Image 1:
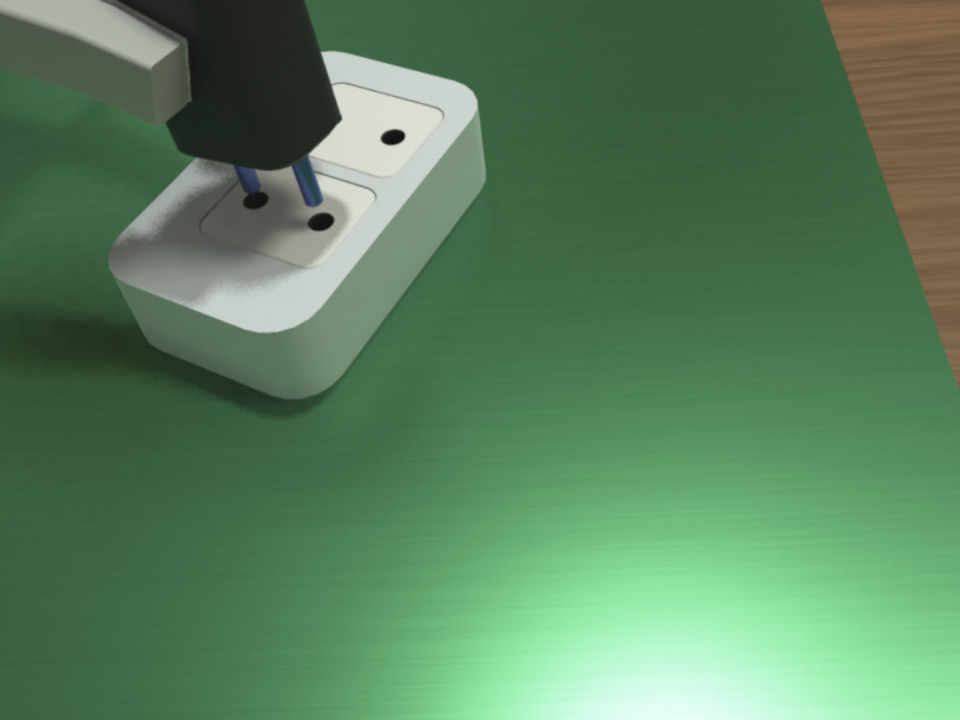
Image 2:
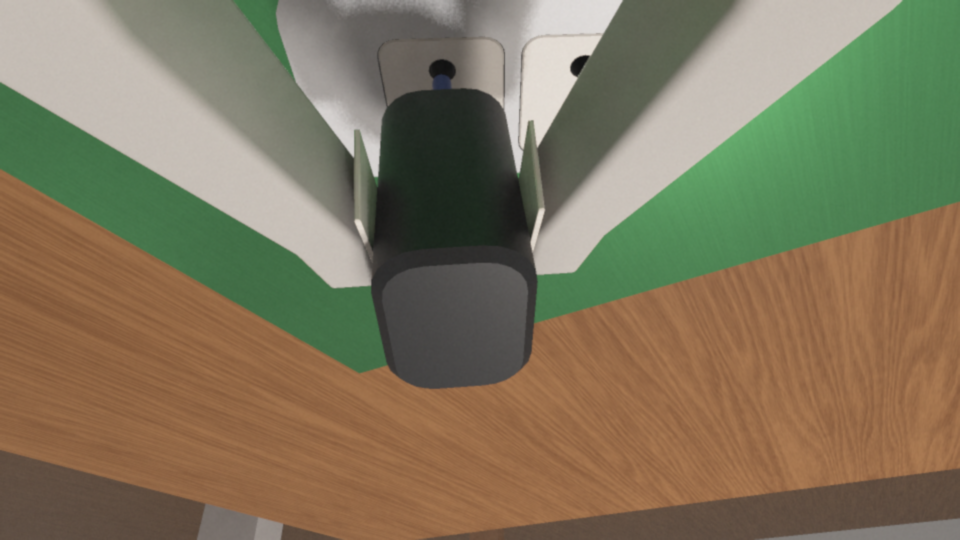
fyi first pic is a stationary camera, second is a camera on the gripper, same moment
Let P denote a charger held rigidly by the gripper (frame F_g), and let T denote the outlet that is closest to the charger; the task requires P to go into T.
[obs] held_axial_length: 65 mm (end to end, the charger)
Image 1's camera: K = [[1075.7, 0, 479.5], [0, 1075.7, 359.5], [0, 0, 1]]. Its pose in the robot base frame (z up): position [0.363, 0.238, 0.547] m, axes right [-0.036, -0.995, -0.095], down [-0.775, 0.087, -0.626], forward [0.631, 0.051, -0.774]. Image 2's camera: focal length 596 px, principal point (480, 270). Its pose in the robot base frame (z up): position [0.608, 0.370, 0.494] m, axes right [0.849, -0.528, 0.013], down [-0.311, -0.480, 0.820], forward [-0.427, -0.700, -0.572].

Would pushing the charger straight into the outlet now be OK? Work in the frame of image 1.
Not yet. Swing the charger's rear end 3° to the right and 9° nearer to the camera, pivoting on its tip. Then push it straight in.
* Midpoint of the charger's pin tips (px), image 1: (283, 196)
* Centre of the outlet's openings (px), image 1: (287, 211)
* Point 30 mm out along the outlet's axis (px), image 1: (255, 108)
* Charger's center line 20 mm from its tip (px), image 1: (255, 122)
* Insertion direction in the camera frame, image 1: [0.09, 0.63, 0.77]
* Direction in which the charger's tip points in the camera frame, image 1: [0.19, 0.71, 0.68]
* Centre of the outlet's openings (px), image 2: (445, 103)
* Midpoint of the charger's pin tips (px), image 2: (444, 118)
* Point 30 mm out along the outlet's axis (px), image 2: (442, 195)
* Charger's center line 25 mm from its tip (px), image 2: (448, 184)
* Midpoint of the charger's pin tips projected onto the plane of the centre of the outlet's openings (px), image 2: (444, 104)
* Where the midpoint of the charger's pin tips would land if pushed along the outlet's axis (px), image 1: (288, 212)
